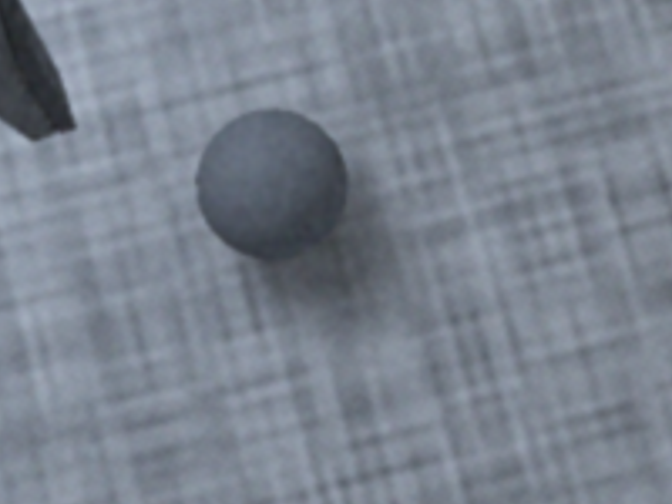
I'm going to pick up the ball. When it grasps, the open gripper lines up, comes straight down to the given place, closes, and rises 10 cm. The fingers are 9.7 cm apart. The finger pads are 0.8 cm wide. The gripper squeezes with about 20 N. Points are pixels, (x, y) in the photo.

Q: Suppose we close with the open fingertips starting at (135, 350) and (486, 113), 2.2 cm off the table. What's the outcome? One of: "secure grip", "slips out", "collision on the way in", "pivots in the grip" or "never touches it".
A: slips out
